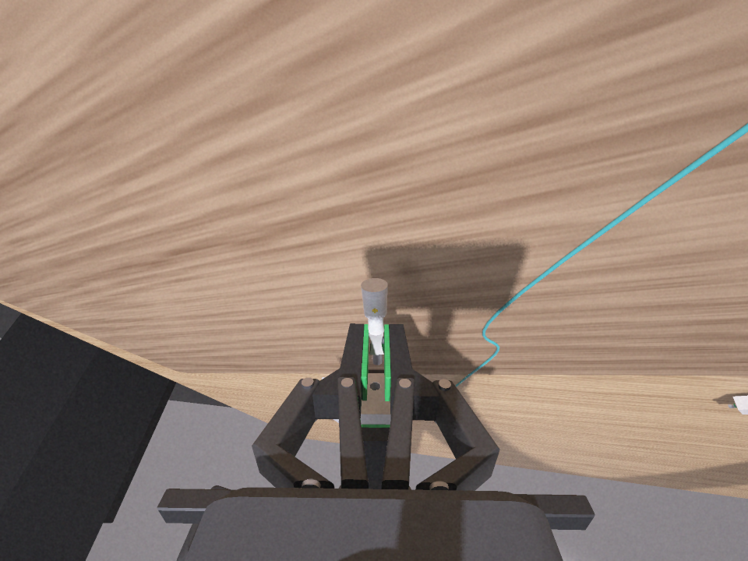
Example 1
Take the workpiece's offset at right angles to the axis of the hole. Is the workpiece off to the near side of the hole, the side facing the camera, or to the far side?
far
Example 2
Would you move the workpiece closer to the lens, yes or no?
Yes
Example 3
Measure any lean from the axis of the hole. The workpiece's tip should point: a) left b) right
a
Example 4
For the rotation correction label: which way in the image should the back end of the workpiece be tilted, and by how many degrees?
Right, 2°
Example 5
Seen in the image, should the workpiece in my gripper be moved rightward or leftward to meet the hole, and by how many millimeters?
Leftward, 1.0 mm
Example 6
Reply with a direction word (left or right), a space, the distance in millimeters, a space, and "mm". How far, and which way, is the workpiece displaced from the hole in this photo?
right 1.0 mm
